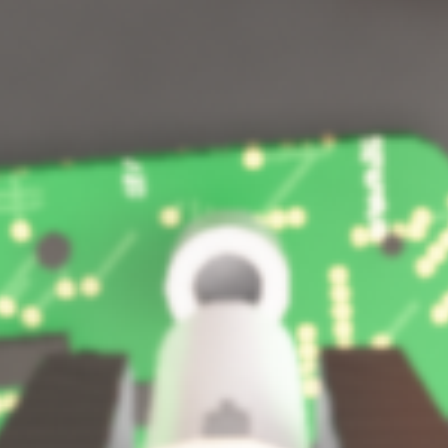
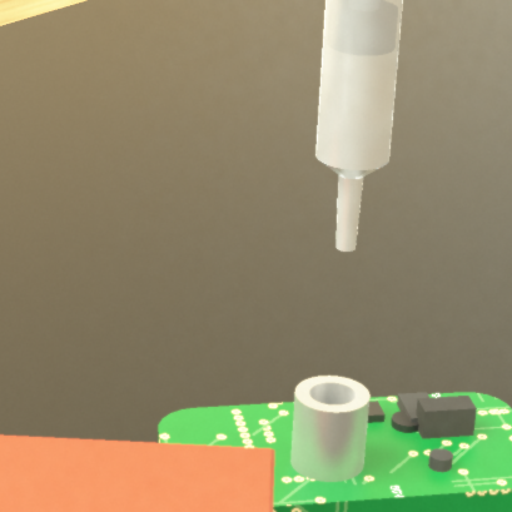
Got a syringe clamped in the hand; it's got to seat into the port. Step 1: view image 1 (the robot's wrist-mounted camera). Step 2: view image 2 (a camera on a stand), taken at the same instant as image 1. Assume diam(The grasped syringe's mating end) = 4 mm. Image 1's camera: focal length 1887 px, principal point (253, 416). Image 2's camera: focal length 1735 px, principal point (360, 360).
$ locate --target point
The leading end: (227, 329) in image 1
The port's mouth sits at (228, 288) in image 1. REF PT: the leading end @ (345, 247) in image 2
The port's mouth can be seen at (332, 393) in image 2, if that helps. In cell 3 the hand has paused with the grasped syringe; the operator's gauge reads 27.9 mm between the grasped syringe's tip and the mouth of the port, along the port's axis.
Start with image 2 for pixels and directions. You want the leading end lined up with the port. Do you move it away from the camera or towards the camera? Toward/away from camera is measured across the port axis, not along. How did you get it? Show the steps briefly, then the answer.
Leading end at (345, 247), port at (332, 393)
Gap along the axis ≈ 27.9 mm
Pushed straight in, it lands at (334, 398)
Its miss has a component of 4.2 px towards the camera
Scale that way ≈ 2.84 px/mm
Offset = 4.2 / 2.84 = 1.5 mm
Answer: Away
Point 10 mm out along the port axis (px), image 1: (228, 306)
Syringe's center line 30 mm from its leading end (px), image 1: (227, 412)
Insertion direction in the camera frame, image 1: [-0.01, -0.26, 0.97]
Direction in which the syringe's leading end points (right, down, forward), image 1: [-0.01, -0.26, 0.97]
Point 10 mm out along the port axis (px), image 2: (336, 341)
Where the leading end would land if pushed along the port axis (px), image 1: (227, 273)
